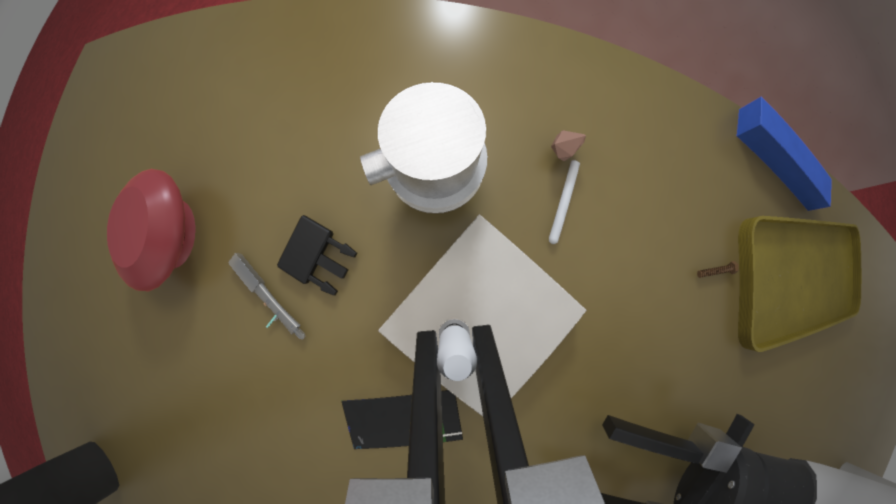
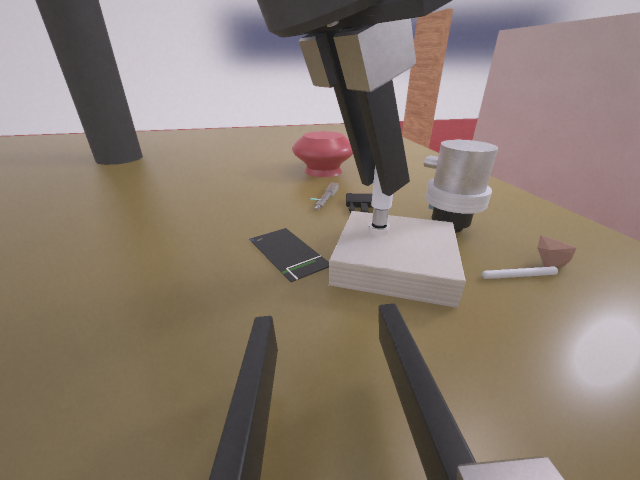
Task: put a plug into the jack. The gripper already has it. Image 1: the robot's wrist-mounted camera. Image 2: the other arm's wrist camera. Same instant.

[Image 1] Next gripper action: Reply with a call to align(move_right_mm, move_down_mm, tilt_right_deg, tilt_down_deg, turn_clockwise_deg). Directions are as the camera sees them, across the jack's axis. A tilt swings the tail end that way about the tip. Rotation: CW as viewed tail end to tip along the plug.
align(0.0, 0.0, 0, 0, 0)

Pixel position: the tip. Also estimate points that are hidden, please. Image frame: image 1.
(454, 334)

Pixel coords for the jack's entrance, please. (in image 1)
(454, 334)

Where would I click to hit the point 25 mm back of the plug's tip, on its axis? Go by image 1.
(455, 346)

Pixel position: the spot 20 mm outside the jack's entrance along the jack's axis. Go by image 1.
(455, 343)

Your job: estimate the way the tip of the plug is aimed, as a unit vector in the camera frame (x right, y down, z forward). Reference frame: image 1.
[0.00, 0.05, 1.00]

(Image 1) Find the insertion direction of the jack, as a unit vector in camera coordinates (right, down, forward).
[0.00, 0.05, 1.00]

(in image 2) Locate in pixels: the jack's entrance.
(379, 225)

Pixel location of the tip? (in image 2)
(379, 224)

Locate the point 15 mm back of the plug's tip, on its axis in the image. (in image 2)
(381, 203)

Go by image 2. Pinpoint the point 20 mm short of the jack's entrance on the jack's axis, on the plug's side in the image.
(382, 198)

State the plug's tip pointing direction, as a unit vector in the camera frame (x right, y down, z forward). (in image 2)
[0.00, 0.87, 0.50]

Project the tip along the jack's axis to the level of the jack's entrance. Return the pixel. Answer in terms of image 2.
(379, 225)

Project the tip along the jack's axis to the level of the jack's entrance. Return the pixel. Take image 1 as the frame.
(454, 334)
